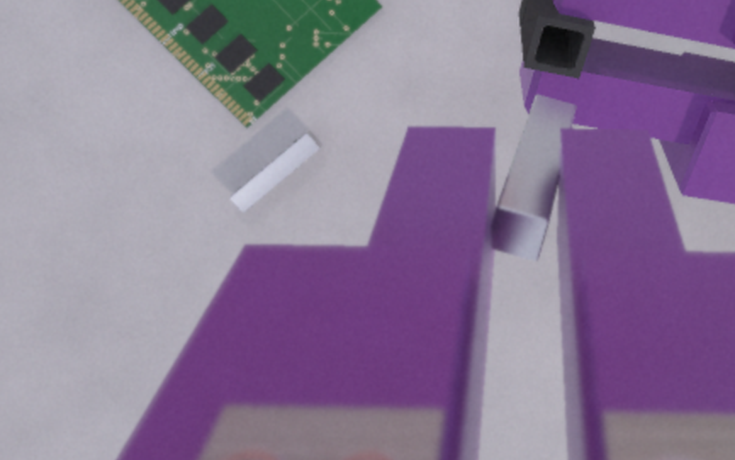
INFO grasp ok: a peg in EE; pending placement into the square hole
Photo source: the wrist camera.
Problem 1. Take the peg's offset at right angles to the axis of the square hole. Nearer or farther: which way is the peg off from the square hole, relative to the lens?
Farther
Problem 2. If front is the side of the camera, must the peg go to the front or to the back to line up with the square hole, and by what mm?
To the front, 1.0 mm.
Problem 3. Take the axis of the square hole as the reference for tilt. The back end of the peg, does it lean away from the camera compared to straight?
No
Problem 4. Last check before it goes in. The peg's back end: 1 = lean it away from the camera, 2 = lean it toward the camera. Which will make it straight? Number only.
1
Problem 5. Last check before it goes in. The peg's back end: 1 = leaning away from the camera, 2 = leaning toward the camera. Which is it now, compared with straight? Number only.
2
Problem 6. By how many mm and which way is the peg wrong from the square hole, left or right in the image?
3.7 mm left
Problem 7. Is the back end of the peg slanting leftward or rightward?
It slants leftward.
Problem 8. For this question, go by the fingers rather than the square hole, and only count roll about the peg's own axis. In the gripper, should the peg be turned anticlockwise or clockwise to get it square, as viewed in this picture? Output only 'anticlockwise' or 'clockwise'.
anticlockwise
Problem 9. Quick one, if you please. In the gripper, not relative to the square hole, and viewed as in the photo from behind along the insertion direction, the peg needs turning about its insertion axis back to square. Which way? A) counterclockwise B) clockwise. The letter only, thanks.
A
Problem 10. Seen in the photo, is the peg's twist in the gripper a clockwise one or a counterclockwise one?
It's a clockwise twist.
